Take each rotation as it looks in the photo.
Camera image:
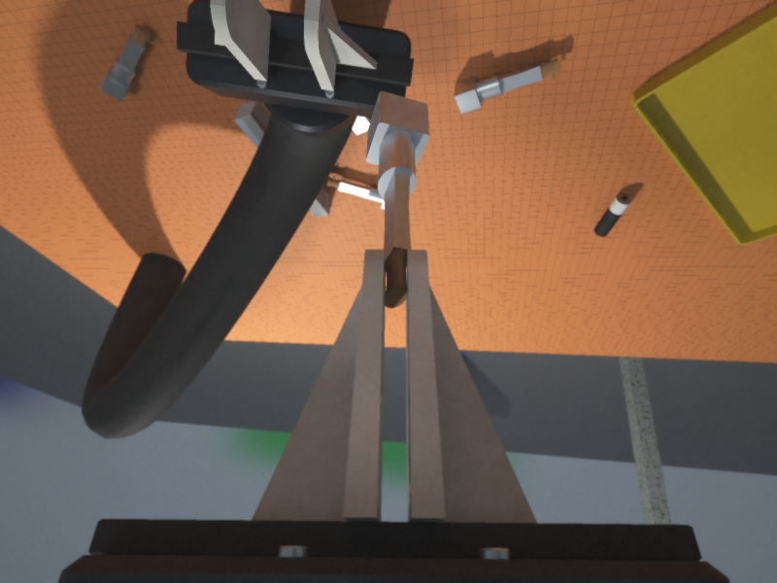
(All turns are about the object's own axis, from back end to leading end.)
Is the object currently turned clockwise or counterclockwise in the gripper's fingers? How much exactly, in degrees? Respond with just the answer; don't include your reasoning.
17° clockwise

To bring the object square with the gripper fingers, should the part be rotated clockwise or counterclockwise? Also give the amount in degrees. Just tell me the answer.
17° counterclockwise
